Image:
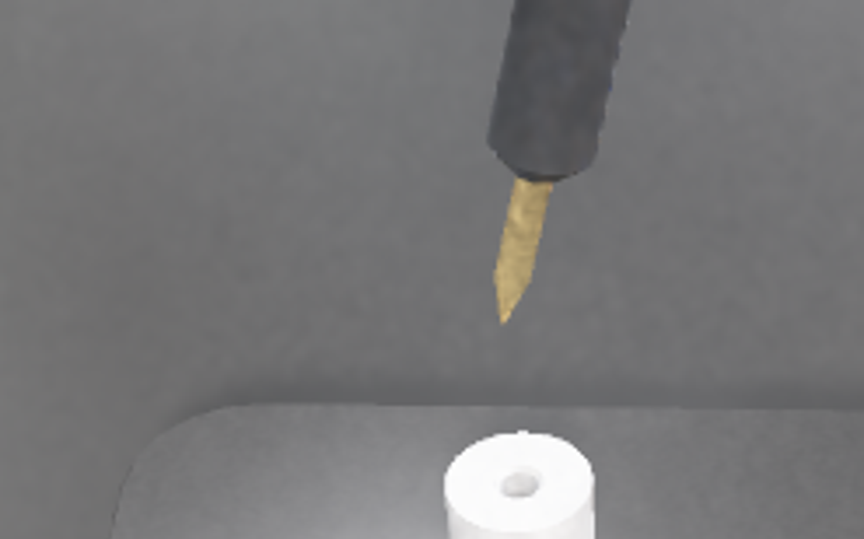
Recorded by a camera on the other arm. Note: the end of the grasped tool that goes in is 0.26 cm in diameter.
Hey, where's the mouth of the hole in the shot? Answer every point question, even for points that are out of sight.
(518, 481)
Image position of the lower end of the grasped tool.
(502, 321)
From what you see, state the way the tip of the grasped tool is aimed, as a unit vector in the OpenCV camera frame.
[-0.20, 0.85, 0.48]
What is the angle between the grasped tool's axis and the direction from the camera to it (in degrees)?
58
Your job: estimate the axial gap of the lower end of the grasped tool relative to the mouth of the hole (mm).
14.8
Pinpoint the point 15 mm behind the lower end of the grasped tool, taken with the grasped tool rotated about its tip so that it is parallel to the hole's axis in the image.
(492, 158)
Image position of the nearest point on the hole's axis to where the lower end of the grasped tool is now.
(510, 332)
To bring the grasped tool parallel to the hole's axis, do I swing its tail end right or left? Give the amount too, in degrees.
13° left
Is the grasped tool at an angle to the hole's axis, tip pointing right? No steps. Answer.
No
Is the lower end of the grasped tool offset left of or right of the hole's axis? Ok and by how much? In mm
0.5 mm left
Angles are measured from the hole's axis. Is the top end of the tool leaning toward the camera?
No
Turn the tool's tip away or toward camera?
away
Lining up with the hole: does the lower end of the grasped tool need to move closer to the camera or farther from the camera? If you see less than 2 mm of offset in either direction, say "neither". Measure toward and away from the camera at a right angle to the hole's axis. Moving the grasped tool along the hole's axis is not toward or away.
neither
